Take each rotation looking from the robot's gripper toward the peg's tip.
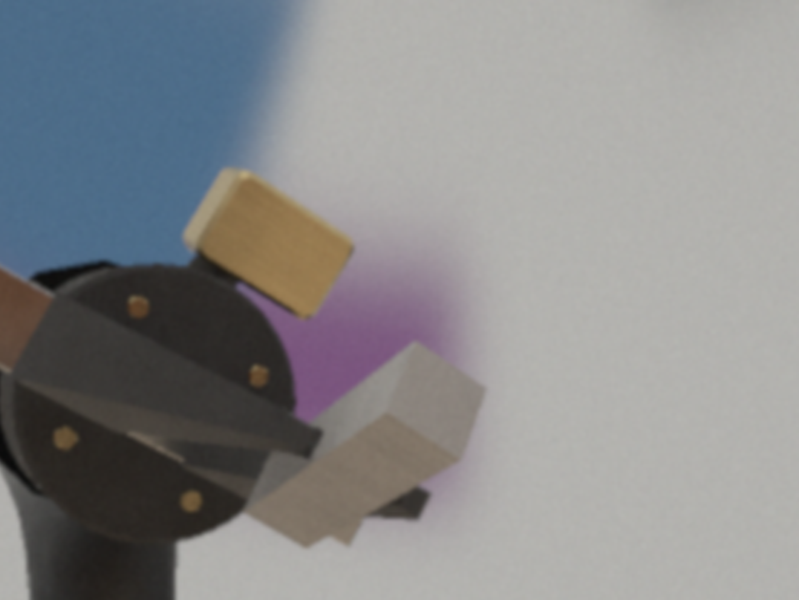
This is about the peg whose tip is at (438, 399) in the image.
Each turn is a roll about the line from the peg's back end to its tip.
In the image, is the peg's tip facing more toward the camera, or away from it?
Toward
